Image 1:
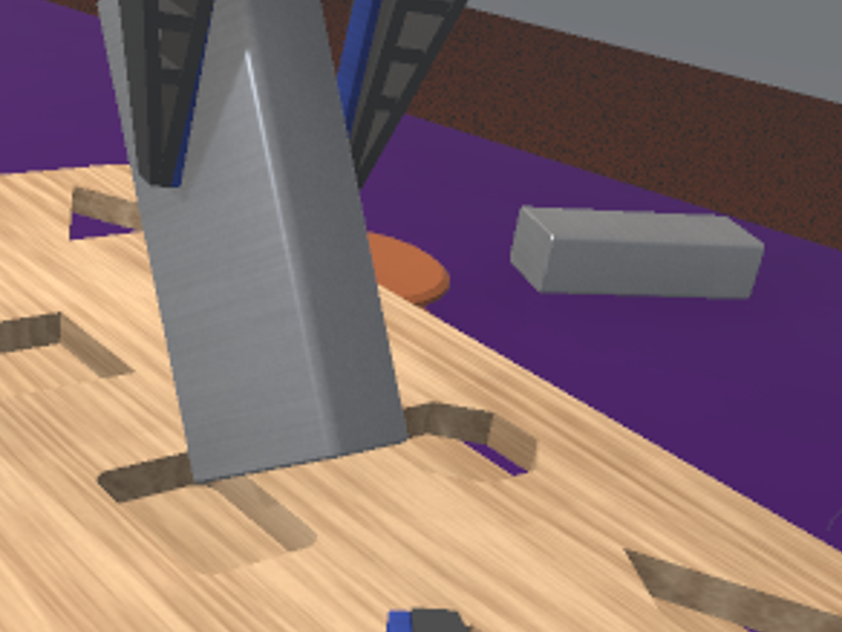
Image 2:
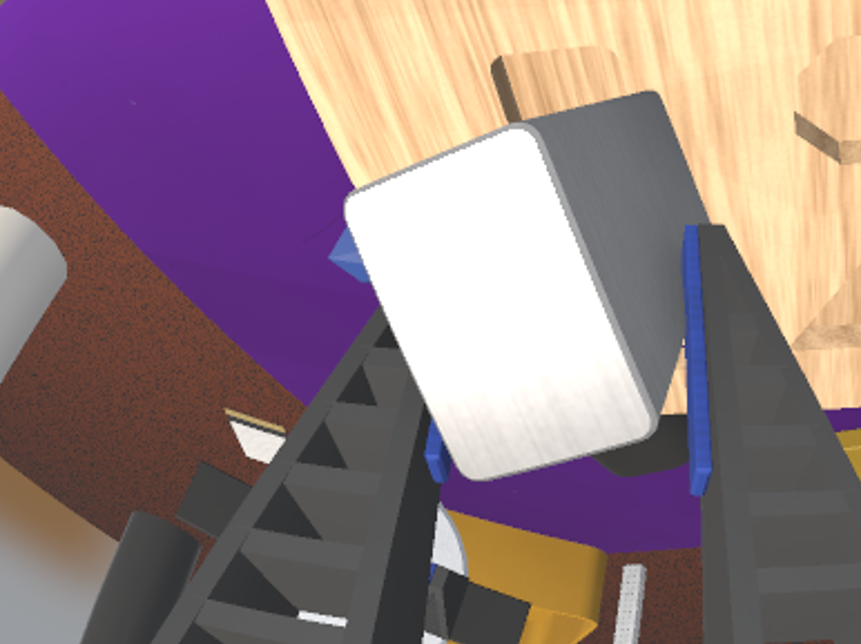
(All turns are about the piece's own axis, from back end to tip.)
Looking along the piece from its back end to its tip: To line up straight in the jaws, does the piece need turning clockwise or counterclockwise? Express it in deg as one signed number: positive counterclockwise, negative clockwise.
-25
